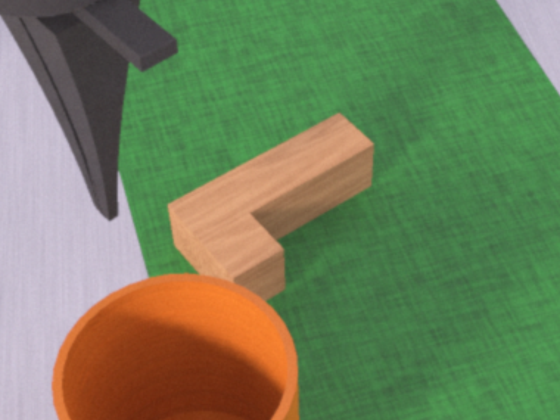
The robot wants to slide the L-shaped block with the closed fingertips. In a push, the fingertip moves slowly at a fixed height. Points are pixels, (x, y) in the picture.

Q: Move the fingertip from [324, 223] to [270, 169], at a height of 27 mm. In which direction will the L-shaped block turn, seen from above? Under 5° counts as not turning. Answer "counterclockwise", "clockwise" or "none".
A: counterclockwise
